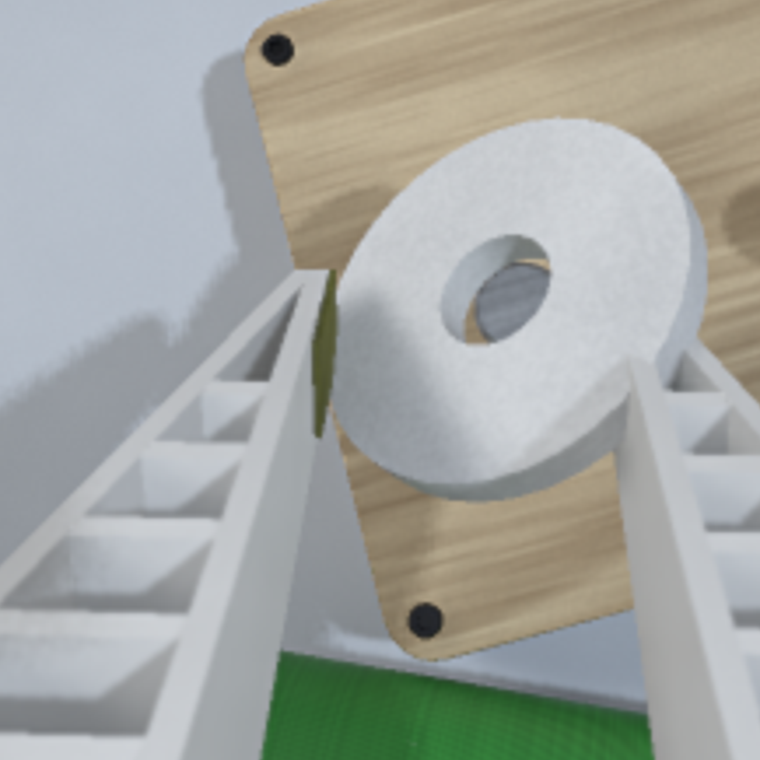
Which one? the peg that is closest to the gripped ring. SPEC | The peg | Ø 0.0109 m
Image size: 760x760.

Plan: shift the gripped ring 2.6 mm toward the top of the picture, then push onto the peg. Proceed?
No. Tilt the gripped ring's back end 25° to the right and 22° toward the bottom of the picture, pivoting on its lower end. Then make that move, and slide it straight on.
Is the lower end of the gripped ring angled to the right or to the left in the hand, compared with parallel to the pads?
Right
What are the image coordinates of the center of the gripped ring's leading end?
(517, 312)
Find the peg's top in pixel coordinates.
(520, 307)
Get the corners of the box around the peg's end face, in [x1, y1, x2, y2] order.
[479, 266, 562, 348]
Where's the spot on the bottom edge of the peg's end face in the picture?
(521, 348)
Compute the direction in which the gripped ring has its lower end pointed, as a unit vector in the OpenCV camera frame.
[0.52, 0.50, 0.69]
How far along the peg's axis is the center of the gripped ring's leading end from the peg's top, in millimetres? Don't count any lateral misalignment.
Hard to tell when looking along the axis: roughly 7 to 23 mm. A side view would settle it.
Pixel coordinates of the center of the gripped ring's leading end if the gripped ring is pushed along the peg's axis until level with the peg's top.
(526, 329)
